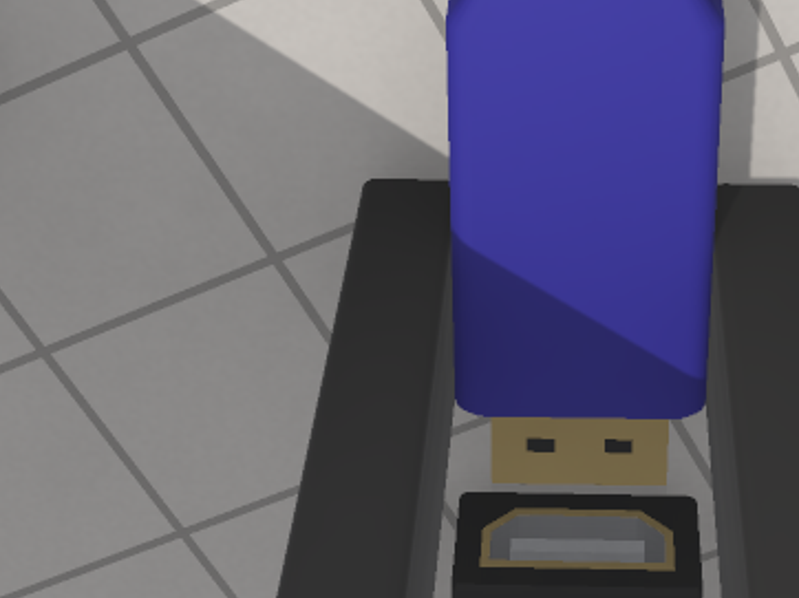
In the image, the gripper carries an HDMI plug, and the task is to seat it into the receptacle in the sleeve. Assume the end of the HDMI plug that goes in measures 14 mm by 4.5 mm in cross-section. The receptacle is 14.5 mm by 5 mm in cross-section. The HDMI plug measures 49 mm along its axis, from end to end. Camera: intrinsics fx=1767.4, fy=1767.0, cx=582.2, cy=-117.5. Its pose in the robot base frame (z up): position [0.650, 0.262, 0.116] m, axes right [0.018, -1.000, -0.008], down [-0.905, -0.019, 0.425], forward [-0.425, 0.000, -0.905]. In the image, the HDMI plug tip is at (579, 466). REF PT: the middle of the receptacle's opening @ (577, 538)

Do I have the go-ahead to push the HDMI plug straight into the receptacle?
Yes. It's lined up and straight, so slide it straight in.

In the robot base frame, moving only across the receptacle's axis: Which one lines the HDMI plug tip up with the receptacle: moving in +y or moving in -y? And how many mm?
0.0 mm

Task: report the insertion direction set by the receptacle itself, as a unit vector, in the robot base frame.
[-1.00, 0.00, 0.00]

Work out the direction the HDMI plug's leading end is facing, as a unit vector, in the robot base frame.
[-1.00, -0.01, 0.00]
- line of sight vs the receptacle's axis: 44 degrees
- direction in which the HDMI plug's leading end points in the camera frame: [-0.01, 0.91, 0.42]
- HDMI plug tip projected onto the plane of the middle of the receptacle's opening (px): (577, 540)
